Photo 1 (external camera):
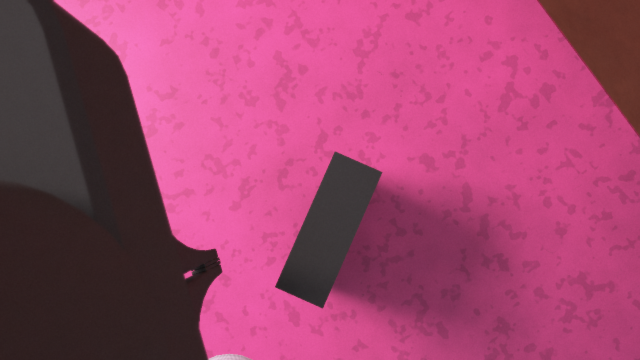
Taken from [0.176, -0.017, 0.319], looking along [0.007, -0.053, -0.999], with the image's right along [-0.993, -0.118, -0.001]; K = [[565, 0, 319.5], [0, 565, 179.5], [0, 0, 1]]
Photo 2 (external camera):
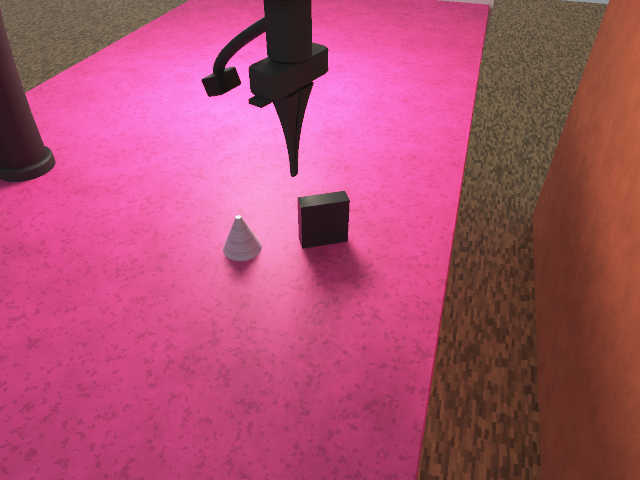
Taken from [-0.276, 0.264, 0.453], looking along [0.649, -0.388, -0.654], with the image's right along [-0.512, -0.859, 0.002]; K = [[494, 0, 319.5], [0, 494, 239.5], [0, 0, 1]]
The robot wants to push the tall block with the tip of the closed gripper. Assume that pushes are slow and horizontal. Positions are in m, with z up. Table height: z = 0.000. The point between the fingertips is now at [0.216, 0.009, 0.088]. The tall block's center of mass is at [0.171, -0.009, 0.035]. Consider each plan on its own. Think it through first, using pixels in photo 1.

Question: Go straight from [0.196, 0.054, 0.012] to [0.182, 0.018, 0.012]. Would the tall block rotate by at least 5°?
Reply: Center of mass: [327, 227]
Path: [266, 337] to [301, 273]
The line of the push goes through the center of mass.
That leaves almost no lever to turn it.
Answer: No

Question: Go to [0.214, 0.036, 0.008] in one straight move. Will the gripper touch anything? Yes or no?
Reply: Path of the gripper's tip: [213, 262] to [238, 298]
Height above the table: 0.088 m to 0.008 m
Nothing is in the way.
Answer: No
